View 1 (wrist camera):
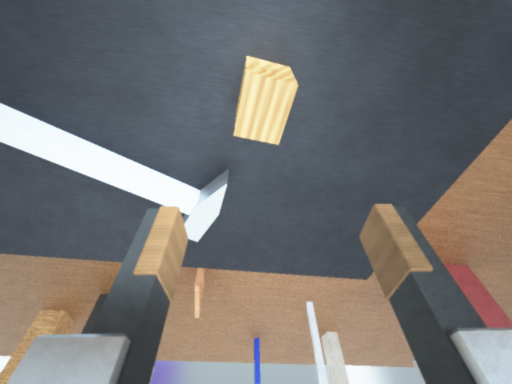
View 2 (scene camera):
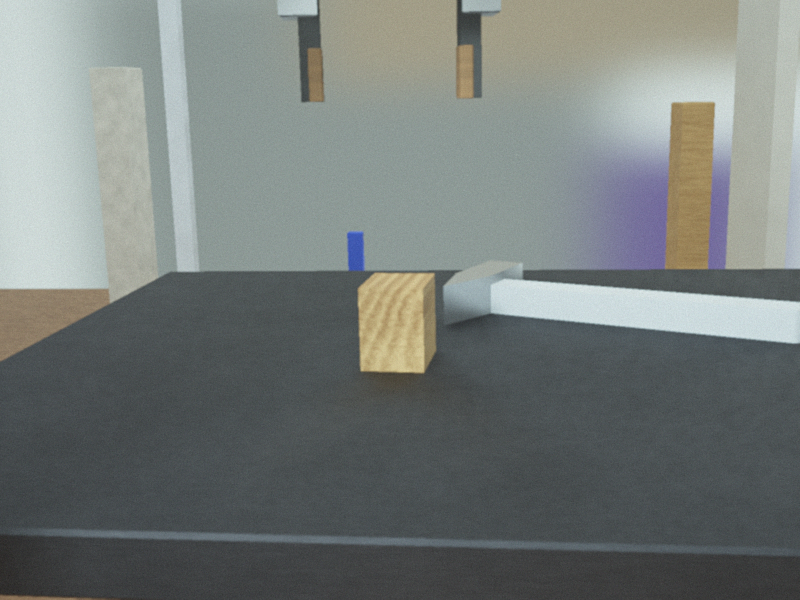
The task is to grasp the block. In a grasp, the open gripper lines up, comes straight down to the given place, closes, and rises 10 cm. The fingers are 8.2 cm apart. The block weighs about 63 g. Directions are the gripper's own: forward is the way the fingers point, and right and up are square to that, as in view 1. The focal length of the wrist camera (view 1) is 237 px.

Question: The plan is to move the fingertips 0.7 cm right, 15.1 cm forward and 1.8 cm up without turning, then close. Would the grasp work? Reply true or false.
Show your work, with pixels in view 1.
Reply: Open fingertips: (224, 80) and (317, 80)
Their height above the table: 1.3 cm
Way in: clear.
The fingers overlap it by 3.9 cm from their tips.
Width at the pads: 4.4 cm
Once gripped, the pads press on it about 5° from head-on.
Weight: about 63 g
Center of mass: (262, 100), 1.4 cm horizontally from the middle of where it's gripped
The pads can hold that.
Answer: true

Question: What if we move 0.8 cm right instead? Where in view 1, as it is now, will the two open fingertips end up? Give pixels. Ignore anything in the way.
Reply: (201, 223) and (381, 221)

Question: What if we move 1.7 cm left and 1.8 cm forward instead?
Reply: (158, 196) and (319, 195)

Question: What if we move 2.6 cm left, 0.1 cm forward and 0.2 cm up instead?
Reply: (125, 219) and (309, 217)
